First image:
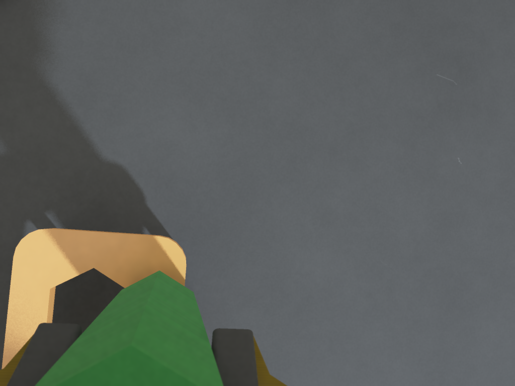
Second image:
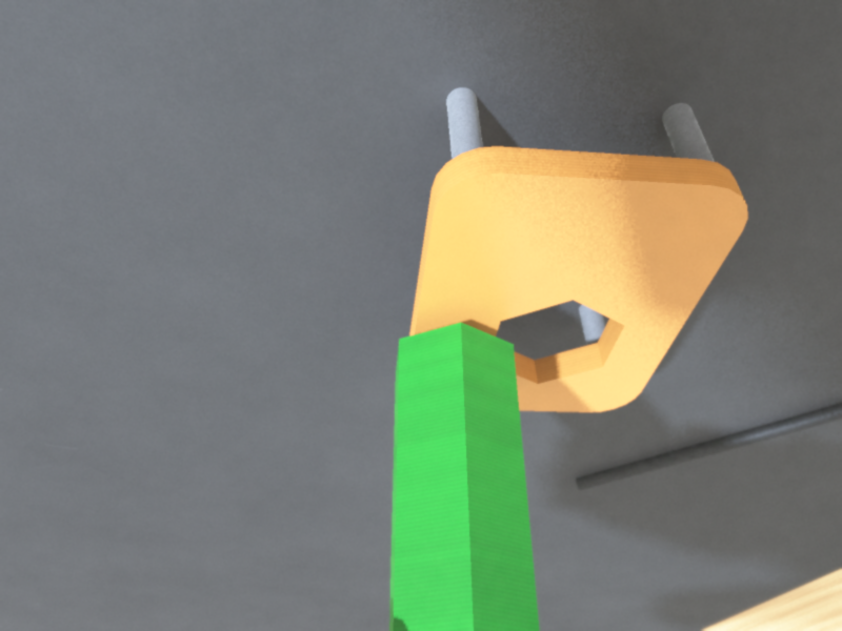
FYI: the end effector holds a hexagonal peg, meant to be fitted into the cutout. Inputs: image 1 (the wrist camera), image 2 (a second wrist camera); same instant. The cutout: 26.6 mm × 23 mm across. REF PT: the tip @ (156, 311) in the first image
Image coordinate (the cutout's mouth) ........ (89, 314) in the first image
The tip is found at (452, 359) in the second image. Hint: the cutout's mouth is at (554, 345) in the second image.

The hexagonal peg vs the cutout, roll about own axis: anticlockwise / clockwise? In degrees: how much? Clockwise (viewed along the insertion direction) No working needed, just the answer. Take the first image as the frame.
Anticlockwise, 1 degree
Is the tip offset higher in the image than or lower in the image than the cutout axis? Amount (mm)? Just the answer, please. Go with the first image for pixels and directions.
Higher, 0.7 mm
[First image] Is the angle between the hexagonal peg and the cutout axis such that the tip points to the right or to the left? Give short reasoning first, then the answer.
Tip at (156, 311)
50 mm back along its center line: (146, 355)
If it were straight, that would be at (137, 365)
The difference has a component of 8.9 px to the right
At about 5.53 px/mm, that's 8.9 / 5.53 = 1.6 mm
Its rear end leans asin(1.6 / 50) = 2° that way, so its tip points to the left
Answer: Left
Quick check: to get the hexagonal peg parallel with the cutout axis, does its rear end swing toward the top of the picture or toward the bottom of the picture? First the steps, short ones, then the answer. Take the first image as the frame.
Tip at (156, 311)
50 mm back along its center line: (146, 355)
If it were straight, that would be at (137, 365)
The difference has a component of 9.1 px toward the top of the picture
At about 5.48 px/mm, that's 9.1 / 5.48 = 1.7 mm
Its rear end leans asin(1.7 / 50) = 2° that way, so its tip points toward the bottom of the picture
Answer: Down
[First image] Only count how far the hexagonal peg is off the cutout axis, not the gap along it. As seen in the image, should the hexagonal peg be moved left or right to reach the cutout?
Left
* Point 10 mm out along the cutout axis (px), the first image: (81, 321)
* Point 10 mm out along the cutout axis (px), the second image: (562, 390)
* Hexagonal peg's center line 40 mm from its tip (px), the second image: (459, 580)
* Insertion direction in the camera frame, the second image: [-0.04, -0.79, 0.61]
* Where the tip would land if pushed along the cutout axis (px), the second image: (451, 348)
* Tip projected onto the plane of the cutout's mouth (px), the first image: (157, 309)
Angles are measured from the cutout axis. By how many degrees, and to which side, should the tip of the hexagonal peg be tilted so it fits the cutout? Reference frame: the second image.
2° to the left
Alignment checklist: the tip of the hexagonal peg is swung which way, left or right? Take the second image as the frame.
right
